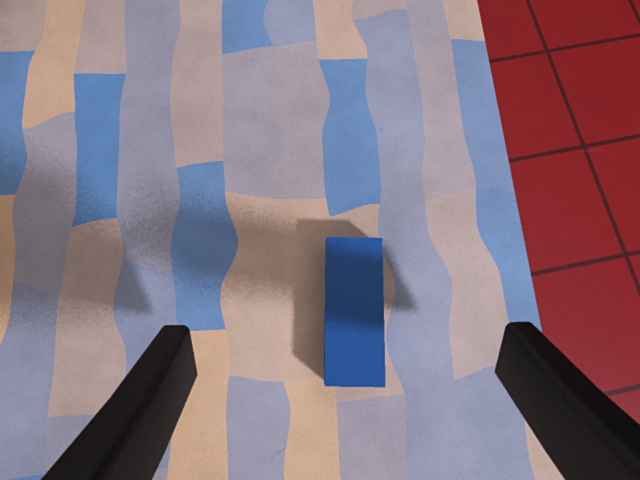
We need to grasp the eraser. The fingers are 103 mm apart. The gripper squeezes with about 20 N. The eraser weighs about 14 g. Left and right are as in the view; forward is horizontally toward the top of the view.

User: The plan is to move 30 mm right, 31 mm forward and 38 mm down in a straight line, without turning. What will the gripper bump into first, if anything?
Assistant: The table
